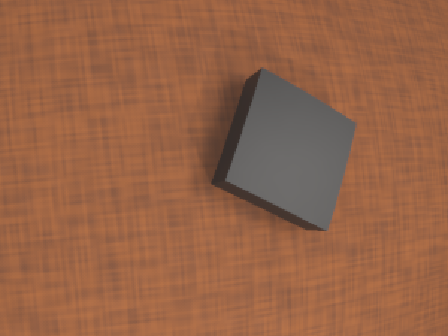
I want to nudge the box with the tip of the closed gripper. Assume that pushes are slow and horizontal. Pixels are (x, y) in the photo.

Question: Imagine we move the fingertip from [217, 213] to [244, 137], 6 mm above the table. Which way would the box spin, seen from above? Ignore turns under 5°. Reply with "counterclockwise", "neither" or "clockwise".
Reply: clockwise
